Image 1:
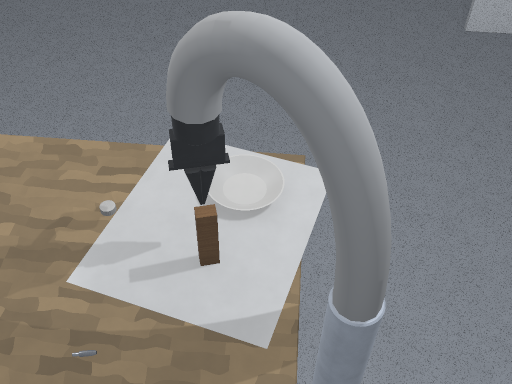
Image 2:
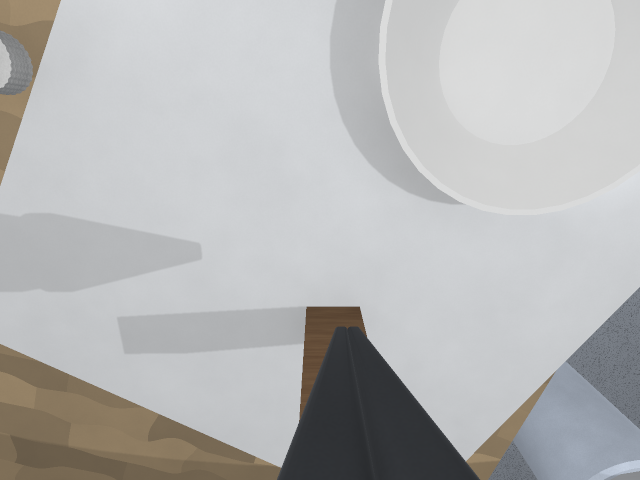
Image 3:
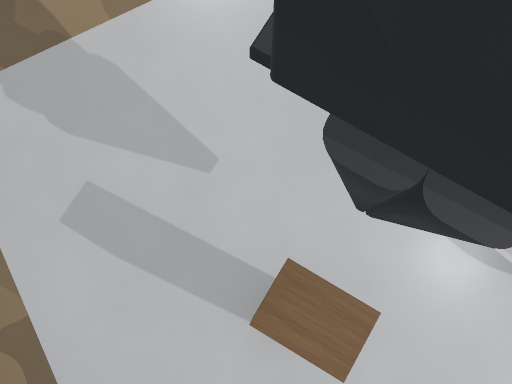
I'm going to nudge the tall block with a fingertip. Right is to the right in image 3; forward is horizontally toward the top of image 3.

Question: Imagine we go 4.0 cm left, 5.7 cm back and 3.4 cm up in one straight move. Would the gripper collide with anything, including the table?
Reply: Yes
